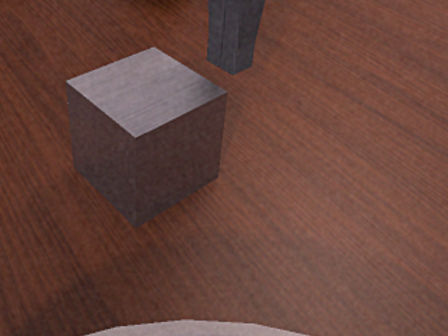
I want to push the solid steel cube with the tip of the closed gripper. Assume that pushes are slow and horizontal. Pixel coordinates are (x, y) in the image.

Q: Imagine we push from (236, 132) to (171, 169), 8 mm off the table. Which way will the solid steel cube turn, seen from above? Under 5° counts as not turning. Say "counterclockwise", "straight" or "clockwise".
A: clockwise
